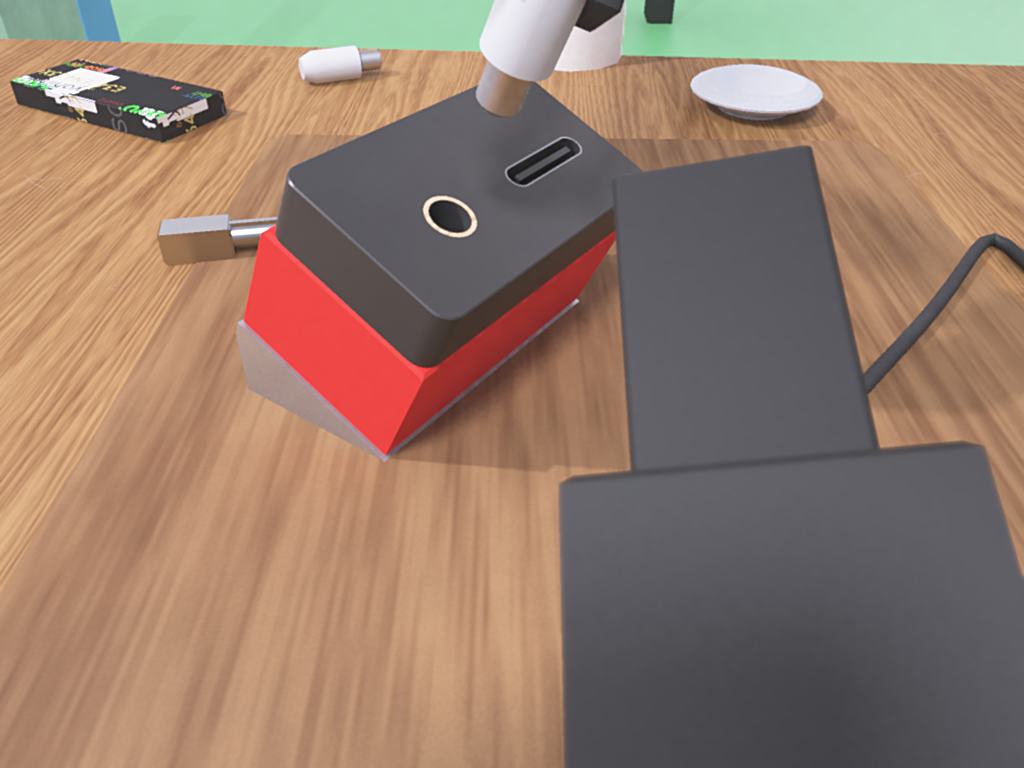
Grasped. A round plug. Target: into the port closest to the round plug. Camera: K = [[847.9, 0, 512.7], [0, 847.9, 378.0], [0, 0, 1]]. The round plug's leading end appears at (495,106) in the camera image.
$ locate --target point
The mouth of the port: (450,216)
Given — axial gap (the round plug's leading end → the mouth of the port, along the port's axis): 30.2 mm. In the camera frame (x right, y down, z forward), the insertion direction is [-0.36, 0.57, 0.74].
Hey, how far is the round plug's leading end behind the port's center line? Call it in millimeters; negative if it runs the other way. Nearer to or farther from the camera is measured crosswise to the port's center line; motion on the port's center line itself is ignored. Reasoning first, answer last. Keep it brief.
Tip at (495,106), port at (450,216)
Gap along the axis ≈ 30.2 mm
Pushed straight in, it lands at (455,200)
Its miss has a component of 17.0 px away from the viewer
Scale that way ≈ 2.51 px/mm
Offset = 17.0 / 2.51 = 6.8 mm
Final answer: 6.8
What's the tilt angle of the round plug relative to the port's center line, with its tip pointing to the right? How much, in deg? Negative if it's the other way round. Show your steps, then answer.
Tip at (495,106)
20 mm back along its center line: (527,31)
If it were straight, that would be at (528,32)
The difference has a component of 1.0 px to the left
At about 4.69 px/mm, that's 1.0 / 4.69 = 0.2 mm
Its rear end leans asin(0.2 / 20) = 1° that way, so its tip points to the right
Final answer: 1
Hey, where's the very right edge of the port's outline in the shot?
(471,226)
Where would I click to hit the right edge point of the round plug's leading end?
(510,113)
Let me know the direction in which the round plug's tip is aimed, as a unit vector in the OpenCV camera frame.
[-0.35, 0.57, 0.74]
